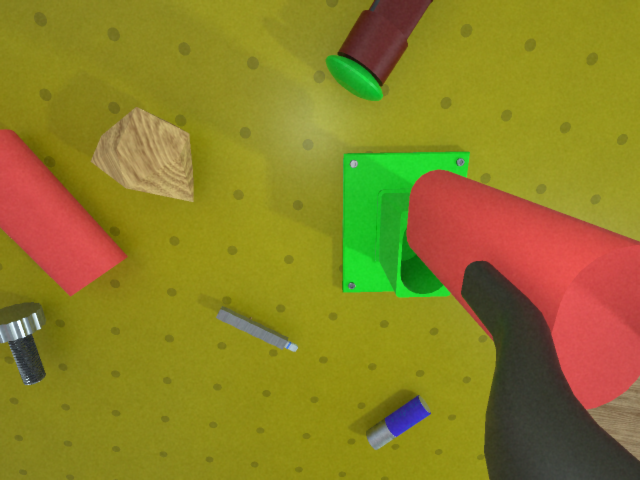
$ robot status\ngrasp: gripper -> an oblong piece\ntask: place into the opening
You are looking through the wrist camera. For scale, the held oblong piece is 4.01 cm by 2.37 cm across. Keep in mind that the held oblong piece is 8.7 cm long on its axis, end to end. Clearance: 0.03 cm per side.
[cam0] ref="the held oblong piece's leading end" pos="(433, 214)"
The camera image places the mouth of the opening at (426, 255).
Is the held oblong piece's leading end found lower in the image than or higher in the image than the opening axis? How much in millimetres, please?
Higher, 20 mm
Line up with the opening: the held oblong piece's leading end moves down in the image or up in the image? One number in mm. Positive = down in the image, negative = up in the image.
20
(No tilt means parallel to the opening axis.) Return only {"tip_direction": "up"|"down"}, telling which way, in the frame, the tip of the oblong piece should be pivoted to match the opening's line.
{"tip_direction": "down"}
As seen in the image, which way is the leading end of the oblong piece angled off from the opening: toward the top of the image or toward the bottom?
top
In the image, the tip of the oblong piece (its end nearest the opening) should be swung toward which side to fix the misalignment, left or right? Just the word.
right
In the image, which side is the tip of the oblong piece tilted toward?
Left
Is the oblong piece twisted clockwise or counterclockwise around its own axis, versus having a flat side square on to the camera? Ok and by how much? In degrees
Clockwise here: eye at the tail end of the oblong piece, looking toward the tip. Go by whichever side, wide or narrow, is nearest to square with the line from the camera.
Counterclockwise, 35°
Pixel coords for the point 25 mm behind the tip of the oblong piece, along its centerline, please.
(460, 233)
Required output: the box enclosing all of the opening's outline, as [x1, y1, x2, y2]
[400, 214, 454, 293]
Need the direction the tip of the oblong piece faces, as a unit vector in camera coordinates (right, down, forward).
[-0.08, -0.35, 0.93]
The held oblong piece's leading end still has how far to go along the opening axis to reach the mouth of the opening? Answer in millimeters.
2 mm
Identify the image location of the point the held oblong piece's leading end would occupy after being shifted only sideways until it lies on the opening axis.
(428, 257)
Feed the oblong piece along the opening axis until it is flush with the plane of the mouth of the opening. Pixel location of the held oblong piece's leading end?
(432, 213)
